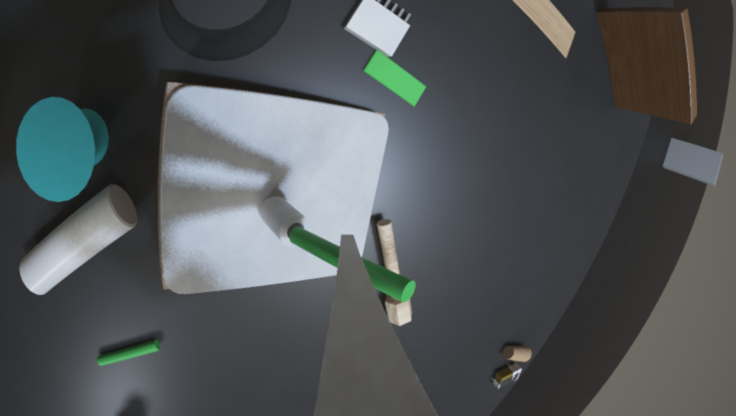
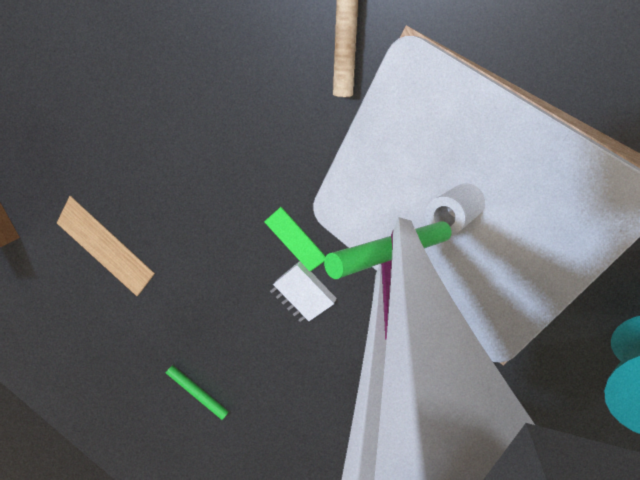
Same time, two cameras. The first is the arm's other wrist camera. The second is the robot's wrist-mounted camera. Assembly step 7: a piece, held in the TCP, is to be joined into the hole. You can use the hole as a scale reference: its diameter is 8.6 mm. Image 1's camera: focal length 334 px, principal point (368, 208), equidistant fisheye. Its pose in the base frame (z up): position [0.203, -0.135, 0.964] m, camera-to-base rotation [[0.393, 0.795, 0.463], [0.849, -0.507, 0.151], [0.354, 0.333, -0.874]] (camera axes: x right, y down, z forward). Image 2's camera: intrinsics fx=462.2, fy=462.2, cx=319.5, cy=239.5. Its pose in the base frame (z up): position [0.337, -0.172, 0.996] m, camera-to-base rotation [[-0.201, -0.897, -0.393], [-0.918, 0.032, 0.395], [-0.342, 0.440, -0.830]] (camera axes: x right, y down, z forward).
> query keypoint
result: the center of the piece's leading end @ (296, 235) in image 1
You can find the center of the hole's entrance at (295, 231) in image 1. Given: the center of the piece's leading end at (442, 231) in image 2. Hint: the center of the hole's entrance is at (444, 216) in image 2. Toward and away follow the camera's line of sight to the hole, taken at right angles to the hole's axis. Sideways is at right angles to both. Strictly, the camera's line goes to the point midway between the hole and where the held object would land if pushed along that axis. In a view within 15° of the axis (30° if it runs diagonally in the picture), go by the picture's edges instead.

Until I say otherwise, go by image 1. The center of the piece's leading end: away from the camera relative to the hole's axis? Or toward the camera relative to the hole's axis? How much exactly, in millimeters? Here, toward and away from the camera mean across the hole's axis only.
toward, 4 mm
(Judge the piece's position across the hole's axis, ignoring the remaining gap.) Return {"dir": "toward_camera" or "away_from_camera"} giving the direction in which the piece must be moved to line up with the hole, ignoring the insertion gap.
{"dir": "away_from_camera"}
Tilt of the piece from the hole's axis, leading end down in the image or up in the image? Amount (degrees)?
down, 11.2 deg
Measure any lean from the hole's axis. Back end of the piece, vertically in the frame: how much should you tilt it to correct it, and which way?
11.2°, down
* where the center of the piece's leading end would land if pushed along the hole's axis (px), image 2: (449, 226)
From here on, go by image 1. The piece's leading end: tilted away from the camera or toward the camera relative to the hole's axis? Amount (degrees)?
toward, 7.3 deg
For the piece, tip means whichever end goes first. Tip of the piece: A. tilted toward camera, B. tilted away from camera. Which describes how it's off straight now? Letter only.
A
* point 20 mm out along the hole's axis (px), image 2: (424, 231)
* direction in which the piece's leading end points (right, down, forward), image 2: [0.73, -0.19, 0.66]
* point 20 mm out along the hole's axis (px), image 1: (316, 251)
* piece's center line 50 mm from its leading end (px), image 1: (392, 283)
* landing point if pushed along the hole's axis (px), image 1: (289, 228)
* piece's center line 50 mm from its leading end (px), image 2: (349, 261)
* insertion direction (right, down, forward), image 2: [0.56, -0.29, 0.78]
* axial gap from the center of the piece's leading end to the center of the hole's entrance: 8 mm
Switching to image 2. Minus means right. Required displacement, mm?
2 mm
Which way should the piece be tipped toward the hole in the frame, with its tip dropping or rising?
rising
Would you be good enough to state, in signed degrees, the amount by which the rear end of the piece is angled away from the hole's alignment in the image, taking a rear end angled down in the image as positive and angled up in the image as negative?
-2.9°
